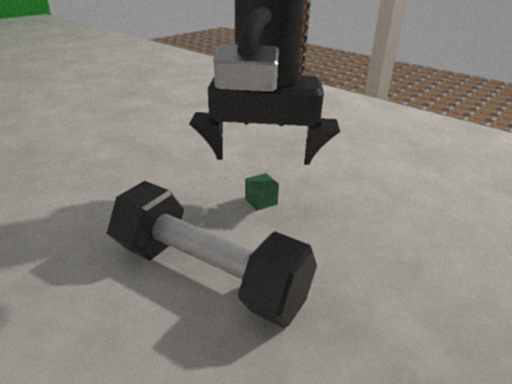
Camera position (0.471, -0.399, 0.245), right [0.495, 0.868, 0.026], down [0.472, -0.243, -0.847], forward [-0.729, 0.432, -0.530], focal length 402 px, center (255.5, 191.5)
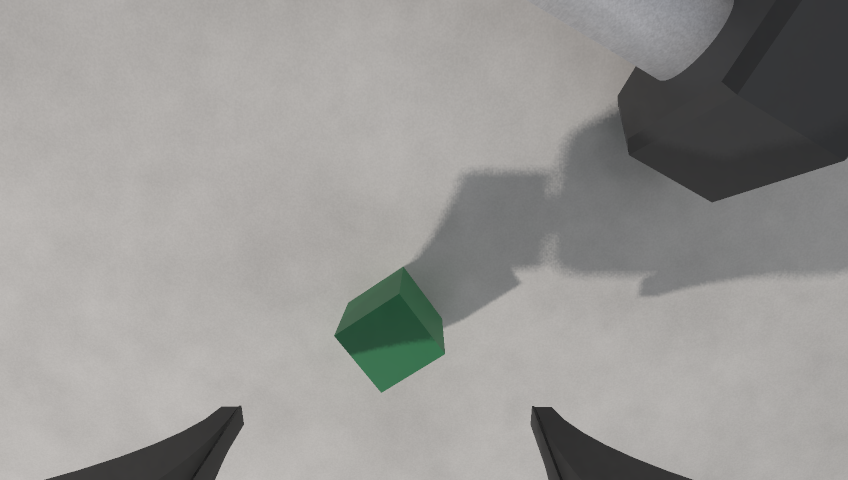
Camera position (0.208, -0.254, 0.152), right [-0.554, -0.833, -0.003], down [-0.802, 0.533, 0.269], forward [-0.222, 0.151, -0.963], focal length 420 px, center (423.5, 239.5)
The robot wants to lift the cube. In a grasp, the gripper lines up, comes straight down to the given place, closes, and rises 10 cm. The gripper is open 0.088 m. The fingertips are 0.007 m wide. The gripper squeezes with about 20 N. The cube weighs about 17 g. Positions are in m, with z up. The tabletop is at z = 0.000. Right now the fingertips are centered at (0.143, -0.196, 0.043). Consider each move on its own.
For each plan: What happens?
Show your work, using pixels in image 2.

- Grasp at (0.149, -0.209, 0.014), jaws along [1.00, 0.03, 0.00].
Open fingertips: (336, 237) and (478, 415)
Their height above the table: 0.014 m
Way in: clear.
The fingers overlap it by 0.013 m from their tips.
Width at the pads: 0.026 m
Once gripped, the pads press on it head-on.
Weight: about 17 g
Center of mass: (392, 326), 0.004 m horizontally from the middle of where it's gripped
The pads can hold that.
Answer: It's held firmly, and lifts cleanly.

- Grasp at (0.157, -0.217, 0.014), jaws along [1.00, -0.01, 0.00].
Open fingertips: (347, 202) and (482, 393)
Their height above the table: 0.014 m
Way in: clear.
The fingers overlap it by 0.013 m from their tips.
Width at the pads: 0.026 m
Once gripped, the pads press on it head-on.
Weight: about 17 g
Center of mass: (392, 326), 0.013 m horizontally from the middle of where it's gripped
The pads can hold that.
Answer: It's held firmly, and lifts cleanly.

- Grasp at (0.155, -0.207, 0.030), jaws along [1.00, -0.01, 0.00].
Open fingertips: (314, 236) and (466, 441)
Their height above the table: 0.030 m
Way in: clear.
Between the pads: nothing. They close 0.003 m short of it.
Answer: The fingers miss it, and close on air.

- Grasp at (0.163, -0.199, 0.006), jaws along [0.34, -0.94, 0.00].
Open fingertips: (308, 389) and (440, 216)
Their height above the table: 0.006 m
Way in: clear.
The fingers overlap it by 0.021 m from their tips.
Width at the pads: 0.028 m
Once gripped, the pads press on it about 10° from head-on.
Weight: about 17 g
Center of mass: (392, 326), 0.010 m horizontally from the middle of where it's gripped
The pads can hold that.
Answer: It's held firmly, and lifts cleanly.

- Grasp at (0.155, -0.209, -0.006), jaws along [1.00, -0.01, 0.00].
Open fingertips: (343, 209) and (463, 377)
Their height above the table: -0.006 m
Way in: a finger hits the table at (333, 216).
Answer: A finger hits the table on the way in.
